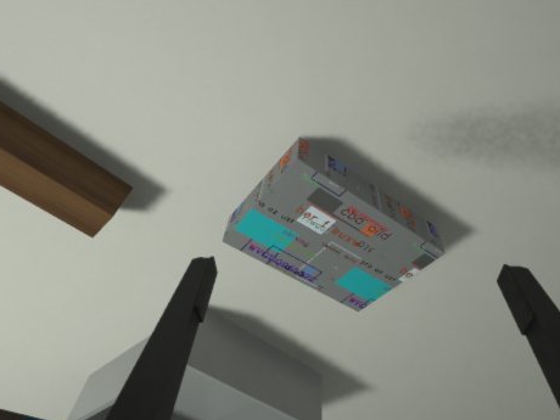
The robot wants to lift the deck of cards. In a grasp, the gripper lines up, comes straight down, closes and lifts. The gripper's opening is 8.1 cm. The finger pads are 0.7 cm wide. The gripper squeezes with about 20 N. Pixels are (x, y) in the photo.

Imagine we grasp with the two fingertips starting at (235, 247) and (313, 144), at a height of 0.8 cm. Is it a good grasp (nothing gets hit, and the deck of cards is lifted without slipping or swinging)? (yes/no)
yes
